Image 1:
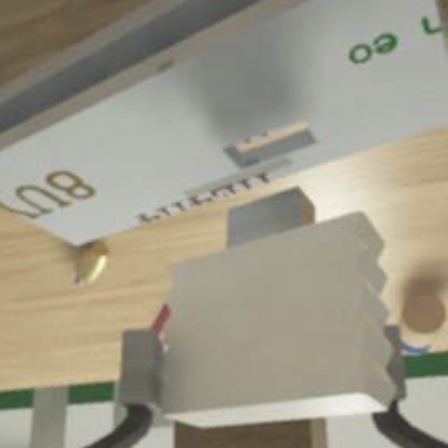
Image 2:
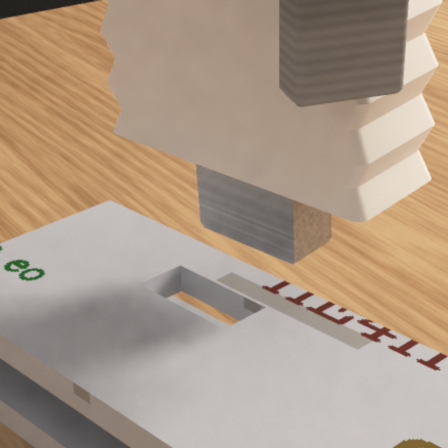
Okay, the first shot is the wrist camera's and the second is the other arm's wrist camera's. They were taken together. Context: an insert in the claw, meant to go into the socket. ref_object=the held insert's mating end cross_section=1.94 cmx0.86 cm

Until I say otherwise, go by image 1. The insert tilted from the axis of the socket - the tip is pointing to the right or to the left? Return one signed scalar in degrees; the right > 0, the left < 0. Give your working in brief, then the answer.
Tip at [271, 206]
50 mm back along its center line: [269, 412]
If it were straight, that would be at [279, 414]
The difference has a component of 9.6 px to the left
At about 4.77 px/mm, that's 9.6 / 4.77 = 2.0 mm
Its rear end leans asin(2.0 / 50) = 2° that way, so its tip points to the right
Answer: +2

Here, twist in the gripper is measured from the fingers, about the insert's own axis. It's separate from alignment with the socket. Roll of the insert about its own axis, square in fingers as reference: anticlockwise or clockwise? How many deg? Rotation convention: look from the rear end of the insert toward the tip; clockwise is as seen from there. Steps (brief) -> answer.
Across its tip, its midline runs from [238, 216] to [306, 194]
Square in the fingers, that would run from [232, 205] to [309, 206]
So it's rolled about 30° anticlockwise
Answer: 30 degrees anticlockwise

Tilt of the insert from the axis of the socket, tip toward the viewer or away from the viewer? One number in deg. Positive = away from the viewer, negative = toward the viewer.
+3

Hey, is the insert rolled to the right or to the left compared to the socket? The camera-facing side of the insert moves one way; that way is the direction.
left

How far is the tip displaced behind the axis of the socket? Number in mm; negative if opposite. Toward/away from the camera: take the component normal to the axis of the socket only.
+10.6

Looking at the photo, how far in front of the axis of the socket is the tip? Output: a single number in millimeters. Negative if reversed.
-10.6

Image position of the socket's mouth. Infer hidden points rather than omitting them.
[269, 146]

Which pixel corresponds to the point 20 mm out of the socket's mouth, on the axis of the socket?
[272, 226]

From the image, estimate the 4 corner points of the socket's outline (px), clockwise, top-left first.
[221, 149], [302, 119], [318, 142], [240, 169]

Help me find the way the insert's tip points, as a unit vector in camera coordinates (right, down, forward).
[0.02, -0.94, 0.33]

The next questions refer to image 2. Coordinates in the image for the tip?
[264, 234]

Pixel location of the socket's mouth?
[201, 295]

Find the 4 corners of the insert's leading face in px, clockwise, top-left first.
[204, 227], [239, 207], [328, 242], [293, 264]

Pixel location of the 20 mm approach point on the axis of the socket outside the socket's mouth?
[197, 177]

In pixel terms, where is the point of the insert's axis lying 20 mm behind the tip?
[259, 113]

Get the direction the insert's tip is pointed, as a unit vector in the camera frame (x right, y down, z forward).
[0.09, 0.80, 0.59]

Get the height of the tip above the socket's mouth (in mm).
8.8

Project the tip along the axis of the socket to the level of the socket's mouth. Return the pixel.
[264, 284]

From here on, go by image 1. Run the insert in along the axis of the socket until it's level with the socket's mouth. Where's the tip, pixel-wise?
[269, 174]

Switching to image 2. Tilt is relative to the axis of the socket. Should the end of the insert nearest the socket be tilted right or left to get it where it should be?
left

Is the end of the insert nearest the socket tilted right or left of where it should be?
right
